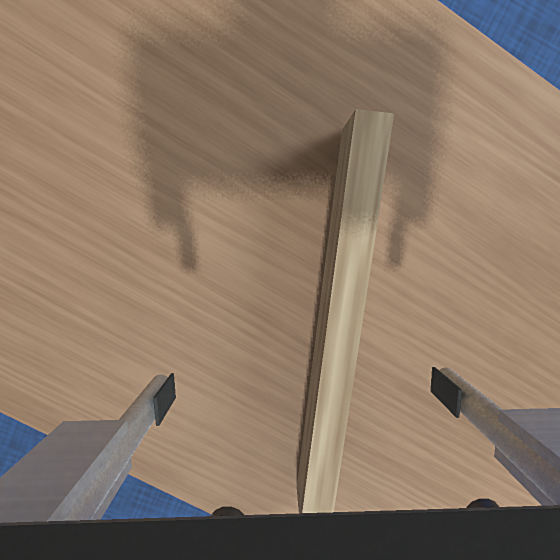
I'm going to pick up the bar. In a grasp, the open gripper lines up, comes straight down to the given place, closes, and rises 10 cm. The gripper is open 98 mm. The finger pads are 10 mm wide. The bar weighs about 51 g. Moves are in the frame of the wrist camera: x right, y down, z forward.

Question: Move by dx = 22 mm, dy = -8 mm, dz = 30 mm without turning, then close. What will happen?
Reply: It's held firmly, and lifts cleanly.
